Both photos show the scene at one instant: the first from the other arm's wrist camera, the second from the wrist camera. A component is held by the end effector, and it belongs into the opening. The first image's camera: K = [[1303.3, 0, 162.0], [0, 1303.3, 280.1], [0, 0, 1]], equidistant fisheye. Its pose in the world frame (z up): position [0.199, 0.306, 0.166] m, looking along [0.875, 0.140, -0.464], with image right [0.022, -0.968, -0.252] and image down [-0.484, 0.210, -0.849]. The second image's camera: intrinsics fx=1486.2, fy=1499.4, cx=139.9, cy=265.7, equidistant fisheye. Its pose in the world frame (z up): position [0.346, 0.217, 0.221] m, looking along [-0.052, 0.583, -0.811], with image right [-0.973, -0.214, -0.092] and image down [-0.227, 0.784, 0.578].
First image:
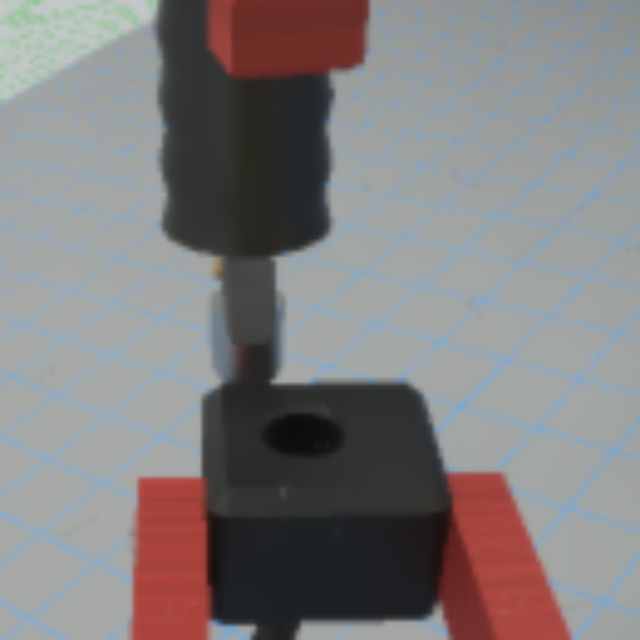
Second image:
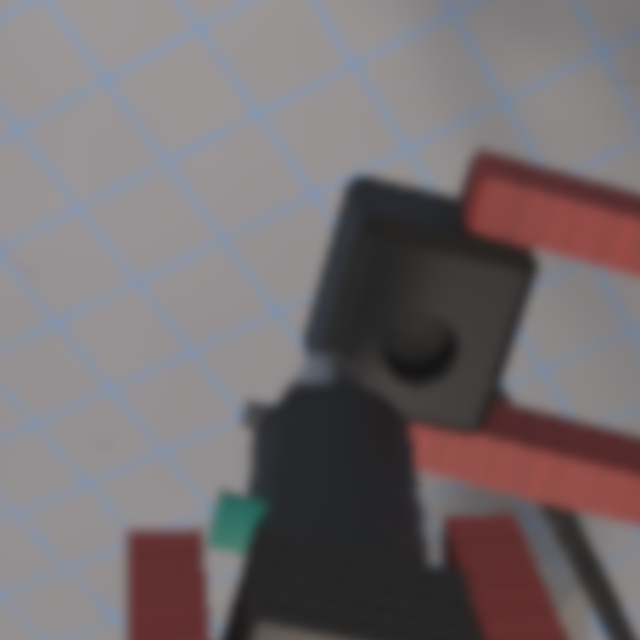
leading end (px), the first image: (247, 372)
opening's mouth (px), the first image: (304, 431)
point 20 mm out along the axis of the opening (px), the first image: (314, 253)
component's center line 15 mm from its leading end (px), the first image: (246, 243)
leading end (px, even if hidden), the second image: (328, 378)
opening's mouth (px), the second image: (420, 351)
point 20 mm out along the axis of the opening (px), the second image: (447, 436)
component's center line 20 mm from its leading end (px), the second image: (332, 468)
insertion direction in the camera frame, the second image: [0.04, -0.37, 0.93]
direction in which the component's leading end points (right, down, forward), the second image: [0.09, -0.38, 0.92]
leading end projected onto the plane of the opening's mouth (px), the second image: (327, 375)
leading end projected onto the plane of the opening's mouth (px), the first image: (247, 379)

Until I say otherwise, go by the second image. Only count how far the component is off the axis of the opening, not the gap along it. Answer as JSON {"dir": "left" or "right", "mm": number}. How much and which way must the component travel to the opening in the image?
{"dir": "right", "mm": 10.9}

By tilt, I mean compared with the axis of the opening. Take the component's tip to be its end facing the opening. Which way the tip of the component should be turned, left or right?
It should be turned to the left.

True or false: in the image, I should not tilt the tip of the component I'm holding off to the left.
False
